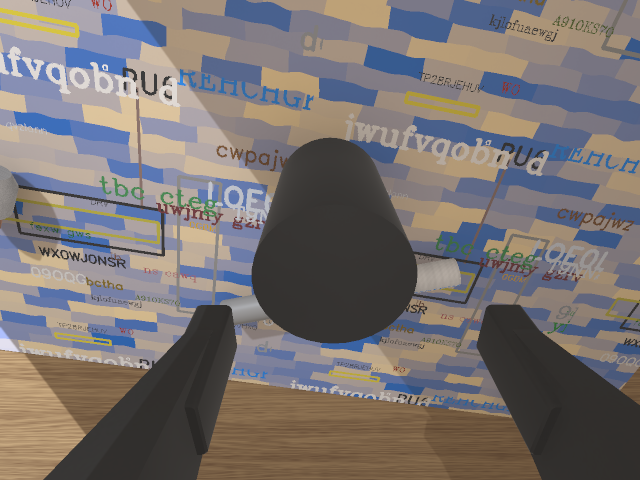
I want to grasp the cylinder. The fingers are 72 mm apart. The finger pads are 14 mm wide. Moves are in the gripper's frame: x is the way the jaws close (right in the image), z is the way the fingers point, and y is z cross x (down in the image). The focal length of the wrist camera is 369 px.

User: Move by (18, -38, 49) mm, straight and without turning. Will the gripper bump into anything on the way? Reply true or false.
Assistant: true

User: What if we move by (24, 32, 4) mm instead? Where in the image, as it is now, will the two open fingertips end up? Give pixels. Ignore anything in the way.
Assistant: (316, 391) and (527, 390)

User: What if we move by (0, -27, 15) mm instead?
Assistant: (235, 223) and (478, 223)
